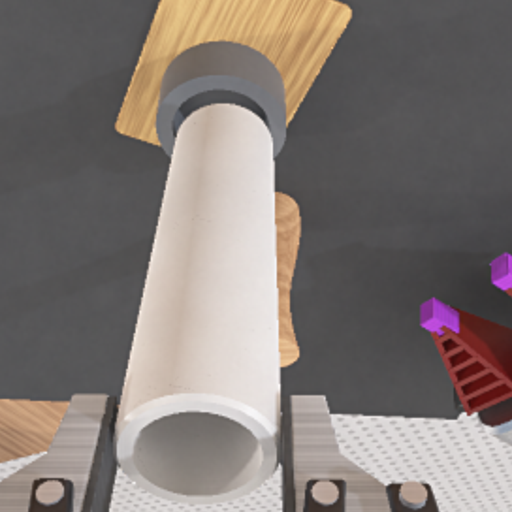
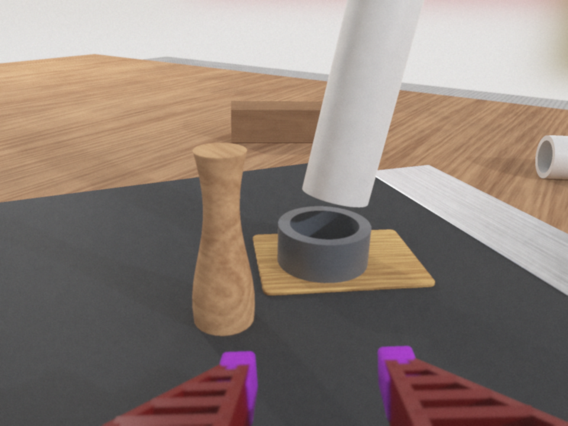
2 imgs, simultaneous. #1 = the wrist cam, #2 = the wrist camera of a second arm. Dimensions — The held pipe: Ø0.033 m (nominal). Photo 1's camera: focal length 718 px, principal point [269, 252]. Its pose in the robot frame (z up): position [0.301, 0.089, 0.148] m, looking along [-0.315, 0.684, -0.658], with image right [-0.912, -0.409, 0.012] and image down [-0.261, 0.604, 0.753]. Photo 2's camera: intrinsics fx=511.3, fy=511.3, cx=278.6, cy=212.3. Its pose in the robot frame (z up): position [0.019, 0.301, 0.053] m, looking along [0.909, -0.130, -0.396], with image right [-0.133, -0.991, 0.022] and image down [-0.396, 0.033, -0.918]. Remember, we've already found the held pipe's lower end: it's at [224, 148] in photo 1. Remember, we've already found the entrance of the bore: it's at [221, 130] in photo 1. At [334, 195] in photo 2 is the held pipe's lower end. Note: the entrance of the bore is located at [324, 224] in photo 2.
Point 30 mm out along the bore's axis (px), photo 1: [218, 188]
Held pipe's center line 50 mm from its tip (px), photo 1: [217, 231]
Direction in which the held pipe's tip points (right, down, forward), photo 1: [-0.01, -0.58, 0.81]
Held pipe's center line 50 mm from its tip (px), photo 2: [361, 94]
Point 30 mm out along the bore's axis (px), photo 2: [328, 167]
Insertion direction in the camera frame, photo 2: [-0.02, 0.92, 0.40]
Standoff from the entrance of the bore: 15.0 mm
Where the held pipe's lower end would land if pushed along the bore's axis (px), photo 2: [333, 223]
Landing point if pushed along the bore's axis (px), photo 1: [225, 120]
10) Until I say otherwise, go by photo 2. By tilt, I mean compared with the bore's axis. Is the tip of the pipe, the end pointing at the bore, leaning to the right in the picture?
No
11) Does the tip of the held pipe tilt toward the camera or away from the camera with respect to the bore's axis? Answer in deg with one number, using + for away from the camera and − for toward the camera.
-8.3
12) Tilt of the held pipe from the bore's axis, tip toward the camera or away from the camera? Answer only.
Toward
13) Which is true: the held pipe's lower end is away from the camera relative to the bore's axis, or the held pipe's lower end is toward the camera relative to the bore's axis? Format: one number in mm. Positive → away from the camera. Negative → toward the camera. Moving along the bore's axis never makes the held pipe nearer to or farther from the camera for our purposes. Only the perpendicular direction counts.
1.2
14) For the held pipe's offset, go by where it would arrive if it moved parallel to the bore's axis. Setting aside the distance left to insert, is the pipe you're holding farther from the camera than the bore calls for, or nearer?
Farther
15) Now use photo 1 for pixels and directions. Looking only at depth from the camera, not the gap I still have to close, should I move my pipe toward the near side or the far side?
Toward the far side.
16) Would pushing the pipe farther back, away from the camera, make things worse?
No
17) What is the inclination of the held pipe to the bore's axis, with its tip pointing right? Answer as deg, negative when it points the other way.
1.2
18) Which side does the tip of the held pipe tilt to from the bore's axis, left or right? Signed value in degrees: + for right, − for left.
1.2
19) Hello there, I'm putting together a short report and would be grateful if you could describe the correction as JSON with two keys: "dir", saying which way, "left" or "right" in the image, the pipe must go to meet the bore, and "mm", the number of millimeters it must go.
{"dir": "left", "mm": 1.3}
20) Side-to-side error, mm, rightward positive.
1.3 mm
